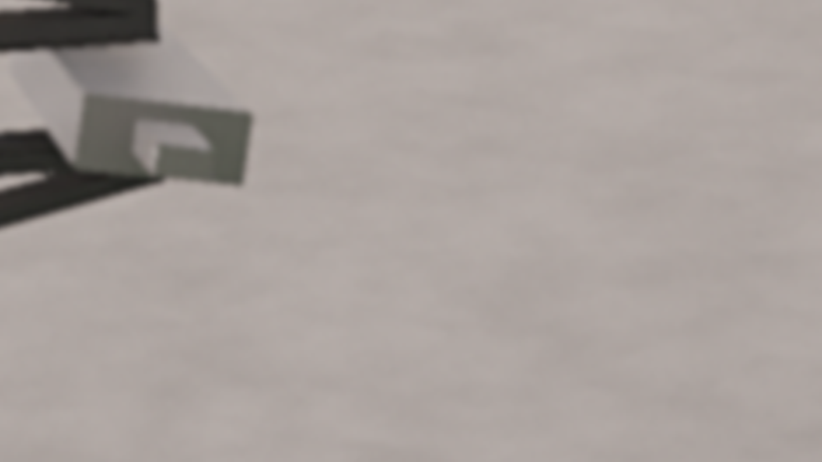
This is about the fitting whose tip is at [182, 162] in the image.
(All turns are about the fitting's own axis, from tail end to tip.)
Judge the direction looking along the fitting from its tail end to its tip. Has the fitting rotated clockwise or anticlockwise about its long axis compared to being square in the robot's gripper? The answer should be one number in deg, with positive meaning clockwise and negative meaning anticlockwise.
-11

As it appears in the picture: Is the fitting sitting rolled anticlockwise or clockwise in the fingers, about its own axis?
Clockwise

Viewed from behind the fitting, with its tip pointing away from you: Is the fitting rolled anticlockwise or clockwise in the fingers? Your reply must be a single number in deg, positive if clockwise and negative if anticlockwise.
-11
